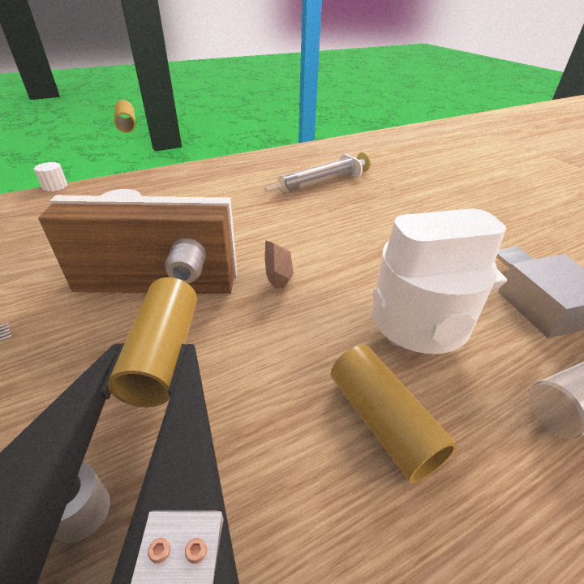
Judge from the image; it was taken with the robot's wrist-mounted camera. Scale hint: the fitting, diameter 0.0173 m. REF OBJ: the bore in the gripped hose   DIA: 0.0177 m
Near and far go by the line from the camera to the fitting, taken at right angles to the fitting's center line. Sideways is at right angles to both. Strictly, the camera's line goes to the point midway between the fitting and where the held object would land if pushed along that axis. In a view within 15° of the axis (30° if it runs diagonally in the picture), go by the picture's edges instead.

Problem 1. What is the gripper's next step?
It's lined up and straight, so push it straight on.
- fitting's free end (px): (181, 273)
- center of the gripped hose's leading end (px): (173, 295)
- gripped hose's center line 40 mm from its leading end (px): (147, 368)
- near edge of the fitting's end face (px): (185, 262)
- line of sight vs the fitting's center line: 40.1°
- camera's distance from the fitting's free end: 19.0 cm
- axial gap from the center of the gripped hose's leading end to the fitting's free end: 16.4 mm
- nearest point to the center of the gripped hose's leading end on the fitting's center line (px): (173, 295)
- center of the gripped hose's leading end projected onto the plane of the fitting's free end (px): (181, 273)
